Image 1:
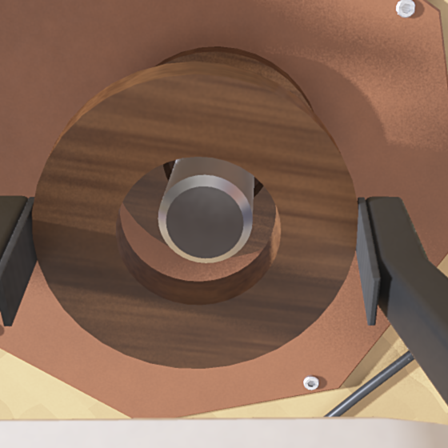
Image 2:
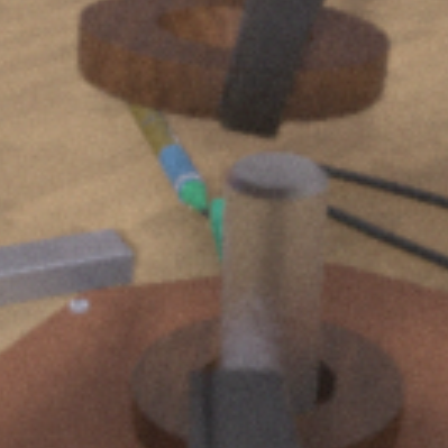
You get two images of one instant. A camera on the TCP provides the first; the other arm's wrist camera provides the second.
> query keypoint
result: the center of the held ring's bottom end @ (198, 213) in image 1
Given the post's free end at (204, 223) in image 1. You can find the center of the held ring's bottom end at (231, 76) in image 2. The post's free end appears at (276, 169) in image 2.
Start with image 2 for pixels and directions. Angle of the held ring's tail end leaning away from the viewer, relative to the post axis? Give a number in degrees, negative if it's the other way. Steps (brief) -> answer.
If it were straight, the held ring would be seen about 69° from end-on
It's seen about 74° from end-on
Its tail end leans 74 - 69 = 5° away from the viewer, so its leading end points toward the viewer
Answer: 5
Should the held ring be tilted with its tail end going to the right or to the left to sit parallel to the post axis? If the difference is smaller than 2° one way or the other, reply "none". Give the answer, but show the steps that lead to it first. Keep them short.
Leading end at (231, 76)
10 mm back along its center line: (235, 26)
If it were straight, that would be at (232, 27)
The difference has a component of 2.9 px to the right
At about 5.11 px/mm, that's 2.9 / 5.11 = 0.6 mm
Its tail end leans asin(0.6 / 10) = 3° that way, so its leading end points to the left
Answer: left
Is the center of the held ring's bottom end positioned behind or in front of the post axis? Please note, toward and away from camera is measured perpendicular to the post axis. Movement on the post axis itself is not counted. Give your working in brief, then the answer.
Image 2: leading end at (231, 76), post at (276, 169)
Image 1: leading end at (198, 213), post at (204, 223)
Let g be the gap along the axis, d the offset away from image 2's camera, and s the offset to the right in image 2
s ≈ -9.7 mm
In image 2 it looks 18.0 mm out along the axis: 0.92 g + 0.4 d + 0.01 s = 18.0
In image 1 it looks -1.5 mm across the axis (right is positive): 1.0 d + 0.09 s = -1.5
Solving: g = 19.9 mm, d = -0.6 mm
Answer: in front
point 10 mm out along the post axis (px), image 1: (201, 239)
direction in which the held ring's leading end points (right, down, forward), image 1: [-0.11, -0.42, 0.90]
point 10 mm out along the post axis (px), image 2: (278, 123)
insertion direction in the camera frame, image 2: [-0.02, 0.84, 0.55]
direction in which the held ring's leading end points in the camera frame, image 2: [-0.08, 0.88, 0.47]
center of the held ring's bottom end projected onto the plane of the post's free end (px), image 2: (229, 169)
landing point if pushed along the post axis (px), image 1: (205, 182)
